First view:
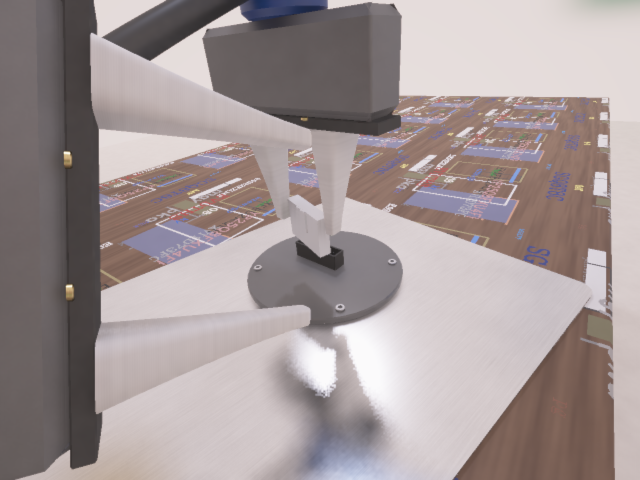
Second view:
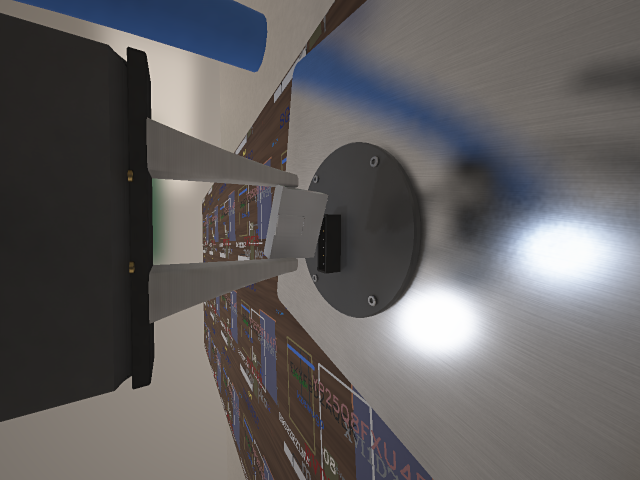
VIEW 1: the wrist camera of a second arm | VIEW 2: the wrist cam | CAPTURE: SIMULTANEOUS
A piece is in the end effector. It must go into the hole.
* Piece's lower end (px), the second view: (317, 225)
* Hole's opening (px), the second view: (321, 243)
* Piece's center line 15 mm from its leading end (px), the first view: (308, 225)
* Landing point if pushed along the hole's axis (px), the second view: (340, 225)

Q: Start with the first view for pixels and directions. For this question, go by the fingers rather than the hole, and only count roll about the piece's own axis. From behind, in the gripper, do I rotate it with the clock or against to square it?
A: against

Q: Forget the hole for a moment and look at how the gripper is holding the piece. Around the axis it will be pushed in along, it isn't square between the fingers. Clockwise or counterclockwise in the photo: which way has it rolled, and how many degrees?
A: clockwise, 17 degrees
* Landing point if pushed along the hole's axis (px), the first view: (312, 263)

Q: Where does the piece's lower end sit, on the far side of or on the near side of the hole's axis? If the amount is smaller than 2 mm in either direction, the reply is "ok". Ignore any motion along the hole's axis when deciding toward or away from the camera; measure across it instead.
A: Near side
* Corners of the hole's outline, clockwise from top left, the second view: (318, 216), (325, 216), (324, 271), (318, 269)

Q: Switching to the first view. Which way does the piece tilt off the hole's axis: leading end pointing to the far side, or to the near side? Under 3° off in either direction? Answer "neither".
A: Far side

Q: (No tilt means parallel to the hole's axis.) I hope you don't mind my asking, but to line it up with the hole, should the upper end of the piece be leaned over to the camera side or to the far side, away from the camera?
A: Far side
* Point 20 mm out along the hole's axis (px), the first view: (316, 223)
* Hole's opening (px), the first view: (318, 245)

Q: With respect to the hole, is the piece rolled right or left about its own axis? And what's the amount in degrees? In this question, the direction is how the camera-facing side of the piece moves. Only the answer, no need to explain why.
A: 17° left

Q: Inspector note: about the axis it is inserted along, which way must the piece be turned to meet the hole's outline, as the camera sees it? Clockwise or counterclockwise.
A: counterclockwise
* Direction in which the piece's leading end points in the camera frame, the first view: [0.06, 0.83, 0.55]
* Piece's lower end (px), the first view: (310, 242)
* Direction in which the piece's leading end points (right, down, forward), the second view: [0.83, 0.05, 0.55]
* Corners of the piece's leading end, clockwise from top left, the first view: (292, 233), (302, 229), (330, 253), (320, 257)
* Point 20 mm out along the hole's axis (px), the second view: (297, 244)
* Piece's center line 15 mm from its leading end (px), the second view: (296, 223)

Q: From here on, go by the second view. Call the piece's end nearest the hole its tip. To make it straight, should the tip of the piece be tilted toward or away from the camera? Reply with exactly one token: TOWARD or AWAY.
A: TOWARD

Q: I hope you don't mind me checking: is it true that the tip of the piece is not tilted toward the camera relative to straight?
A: Yes
